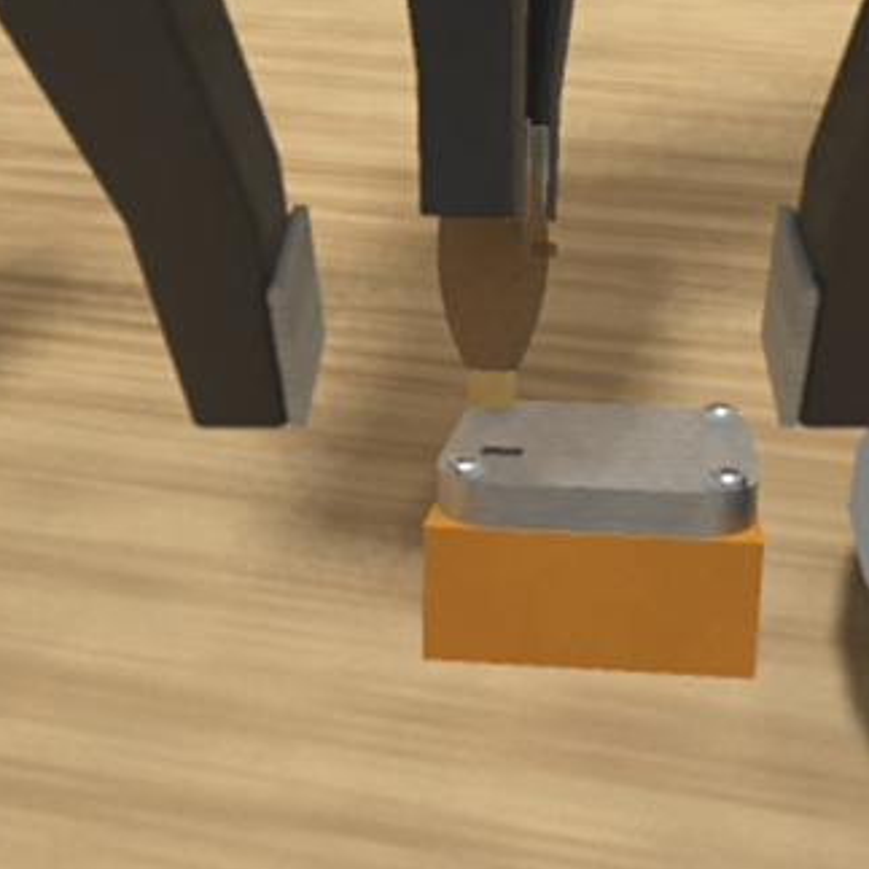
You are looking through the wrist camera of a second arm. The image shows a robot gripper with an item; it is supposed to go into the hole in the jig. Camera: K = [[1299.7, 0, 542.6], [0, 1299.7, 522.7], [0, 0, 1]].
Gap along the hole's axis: 6.5 mm
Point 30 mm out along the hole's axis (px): [503, 278]

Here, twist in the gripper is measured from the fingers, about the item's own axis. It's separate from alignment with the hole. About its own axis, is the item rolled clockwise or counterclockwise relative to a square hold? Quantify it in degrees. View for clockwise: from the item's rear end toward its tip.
Unclear from this view: probably between 18 degrees clockwise and 14 degrees counterclockwise. A closer look or another angle would help.

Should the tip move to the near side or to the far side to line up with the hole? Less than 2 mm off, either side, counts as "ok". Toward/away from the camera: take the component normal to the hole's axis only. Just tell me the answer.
Near side

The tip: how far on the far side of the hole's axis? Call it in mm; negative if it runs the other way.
5.0

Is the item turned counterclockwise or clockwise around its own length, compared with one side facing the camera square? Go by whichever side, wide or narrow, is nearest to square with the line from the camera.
Clockwise

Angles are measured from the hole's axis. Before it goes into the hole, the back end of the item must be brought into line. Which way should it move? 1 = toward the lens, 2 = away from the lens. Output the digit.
1

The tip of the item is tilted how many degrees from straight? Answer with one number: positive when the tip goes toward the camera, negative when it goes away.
+9°
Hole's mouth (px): [502, 451]

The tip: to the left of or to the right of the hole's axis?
Left

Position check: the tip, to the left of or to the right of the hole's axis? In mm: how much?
Left, 1.9 mm
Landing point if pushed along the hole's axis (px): [491, 442]
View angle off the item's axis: 83 degrees
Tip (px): [491, 406]

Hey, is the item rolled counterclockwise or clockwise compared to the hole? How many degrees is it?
Unclear from this view: probably between 33 degrees clockwise and 1 degree clockwise. I'd look again from closer, or from another side.

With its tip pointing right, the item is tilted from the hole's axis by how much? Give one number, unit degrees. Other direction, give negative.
0
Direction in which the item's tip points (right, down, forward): [-0.02, 0.98, 0.20]
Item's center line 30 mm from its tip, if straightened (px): [492, 233]
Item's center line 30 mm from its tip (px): [493, 231]
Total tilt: 9 degrees
